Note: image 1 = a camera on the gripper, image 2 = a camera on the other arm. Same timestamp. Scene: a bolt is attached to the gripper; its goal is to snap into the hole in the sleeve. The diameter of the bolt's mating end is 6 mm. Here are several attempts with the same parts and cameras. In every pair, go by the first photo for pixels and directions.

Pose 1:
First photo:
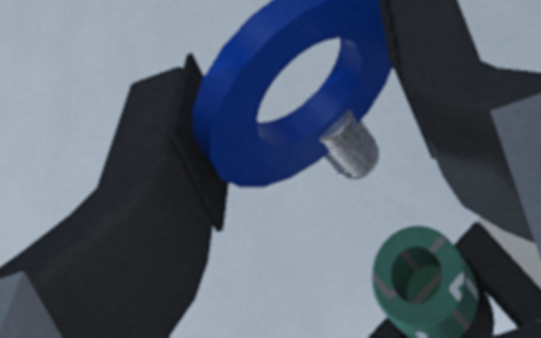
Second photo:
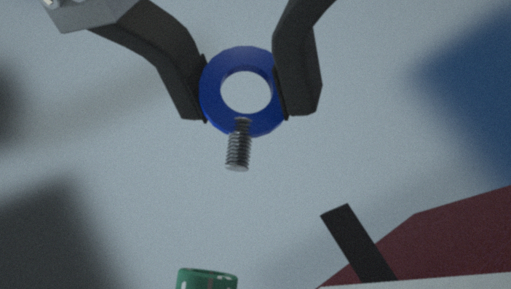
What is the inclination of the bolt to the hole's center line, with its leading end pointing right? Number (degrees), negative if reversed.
0

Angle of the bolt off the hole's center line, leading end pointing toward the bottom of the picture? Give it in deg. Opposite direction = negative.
0

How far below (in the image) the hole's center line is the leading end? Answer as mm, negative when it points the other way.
-6.9
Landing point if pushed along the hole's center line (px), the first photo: (404, 220)
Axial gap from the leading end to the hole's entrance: 23.5 mm

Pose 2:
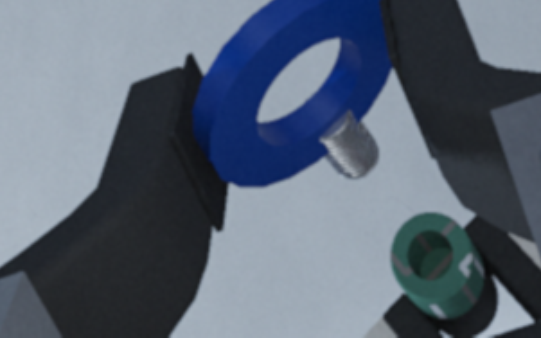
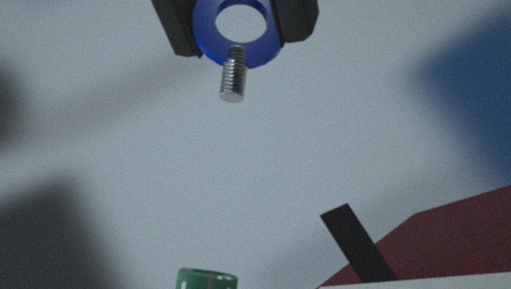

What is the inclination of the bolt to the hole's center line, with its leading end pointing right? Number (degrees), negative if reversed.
0

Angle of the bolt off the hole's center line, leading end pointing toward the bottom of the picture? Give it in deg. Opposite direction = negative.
0

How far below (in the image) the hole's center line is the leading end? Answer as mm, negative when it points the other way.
0.0
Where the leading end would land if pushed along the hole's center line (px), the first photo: (430, 254)
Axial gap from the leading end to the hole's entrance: 38.9 mm

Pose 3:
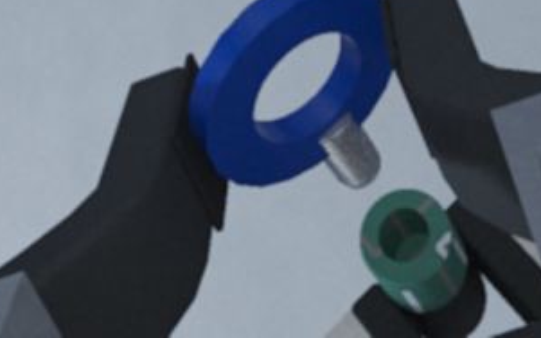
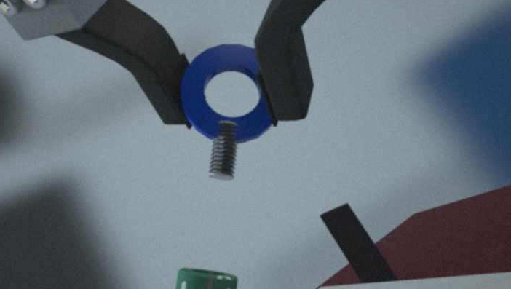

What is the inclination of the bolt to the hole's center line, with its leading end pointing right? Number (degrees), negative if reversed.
0

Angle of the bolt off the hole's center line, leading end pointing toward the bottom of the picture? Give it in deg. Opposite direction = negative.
0

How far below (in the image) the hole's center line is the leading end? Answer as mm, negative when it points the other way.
-0.1
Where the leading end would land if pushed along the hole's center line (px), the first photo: (403, 233)
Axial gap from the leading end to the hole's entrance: 20.0 mm

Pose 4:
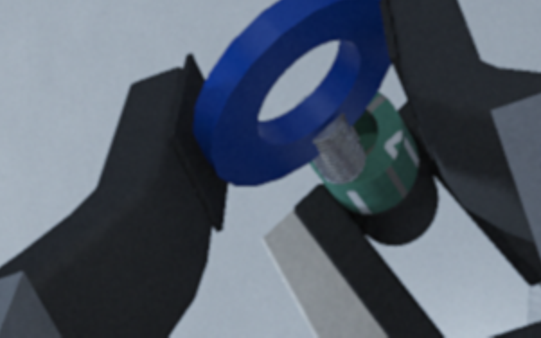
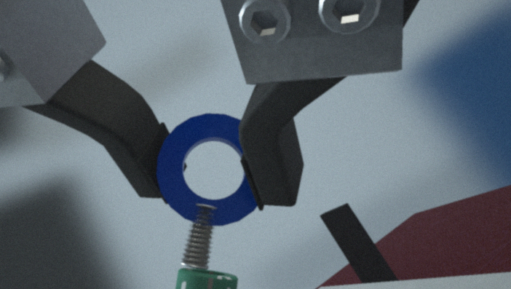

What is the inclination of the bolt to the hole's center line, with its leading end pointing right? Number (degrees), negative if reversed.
-4

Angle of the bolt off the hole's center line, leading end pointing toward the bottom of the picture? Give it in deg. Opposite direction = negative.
+1

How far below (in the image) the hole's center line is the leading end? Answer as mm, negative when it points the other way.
+3.5
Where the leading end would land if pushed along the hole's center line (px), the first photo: (343, 163)
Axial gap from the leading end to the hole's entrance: 0.9 mm

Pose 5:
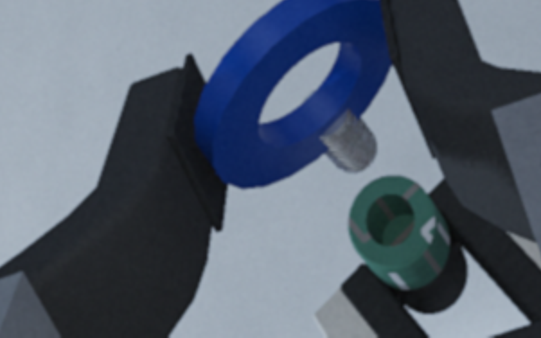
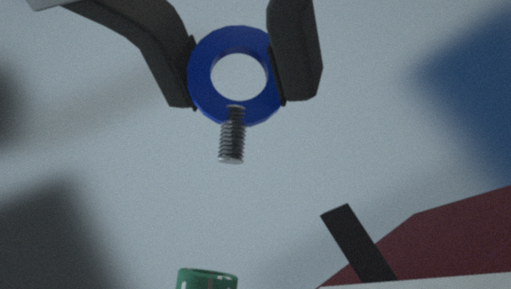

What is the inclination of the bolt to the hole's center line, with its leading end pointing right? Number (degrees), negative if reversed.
-1

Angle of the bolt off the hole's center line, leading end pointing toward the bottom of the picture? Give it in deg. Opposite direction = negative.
-3

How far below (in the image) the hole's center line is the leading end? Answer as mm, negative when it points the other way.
-0.3
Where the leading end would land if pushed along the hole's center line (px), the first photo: (403, 216)
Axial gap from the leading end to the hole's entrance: 23.5 mm

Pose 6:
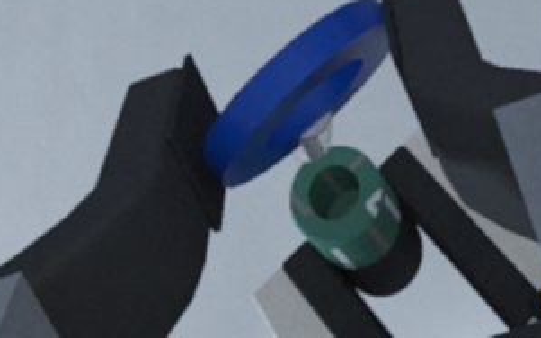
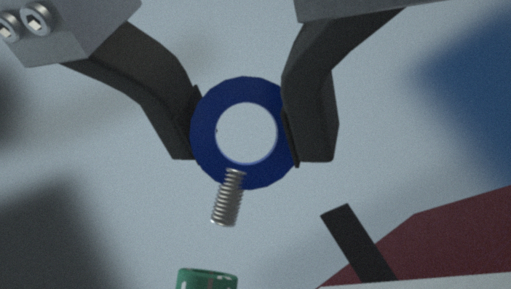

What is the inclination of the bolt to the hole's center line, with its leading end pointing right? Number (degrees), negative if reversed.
-18

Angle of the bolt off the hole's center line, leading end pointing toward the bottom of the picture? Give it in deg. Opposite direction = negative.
-11

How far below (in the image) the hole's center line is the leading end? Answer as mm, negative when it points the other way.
-2.7
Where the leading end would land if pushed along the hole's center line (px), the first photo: (332, 170)
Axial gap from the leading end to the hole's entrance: 10.5 mm
